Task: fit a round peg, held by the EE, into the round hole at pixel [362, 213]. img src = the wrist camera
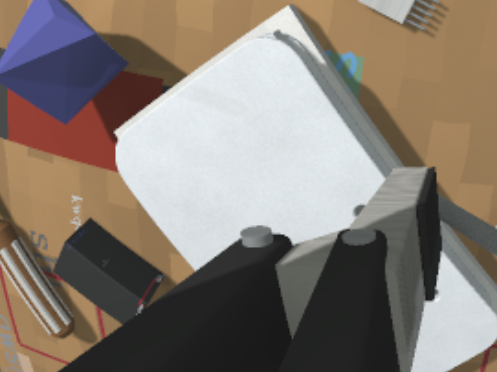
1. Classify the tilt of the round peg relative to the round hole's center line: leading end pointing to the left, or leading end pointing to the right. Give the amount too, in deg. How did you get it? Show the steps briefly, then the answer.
Leading end at (393, 177)
30 mm back along its center line: (468, 225)
If it were straight, that would be at (402, 231)
The difference has a component of 69.0 px to the right
At about 4.92 px/mm, that's 69.0 / 4.92 = 14.0 mm
Its back end leans asin(14.0 / 30) = 28° that way, so its leading end points to the left
Answer: left, 28°
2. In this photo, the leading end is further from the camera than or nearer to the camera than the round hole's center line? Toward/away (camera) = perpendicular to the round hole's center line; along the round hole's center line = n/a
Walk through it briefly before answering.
Leading end at (393, 177), round hole at (362, 213)
Gap along the axis ≈ 24.5 mm
Pushed straight in, it lands at (389, 146)
Its miss has a component of 65.2 px nearer to the camera
Scale that way ≈ 3.02 px/mm
Offset = 65.2 / 3.02 = 21.6 mm
Answer: nearer
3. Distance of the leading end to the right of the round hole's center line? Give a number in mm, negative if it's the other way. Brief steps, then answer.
Leading end at (393, 177), round hole at (362, 213)
Gap along the axis ≈ 24.5 mm
Pushed straight in, it lands at (389, 146)
Its miss has a component of 30.6 px to the right
Scale that way ≈ 3.29 px/mm
Offset = 30.6 / 3.29 = 9.3 mm
Answer: 9.3
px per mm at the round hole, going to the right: 3.2
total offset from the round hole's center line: 23.5 mm
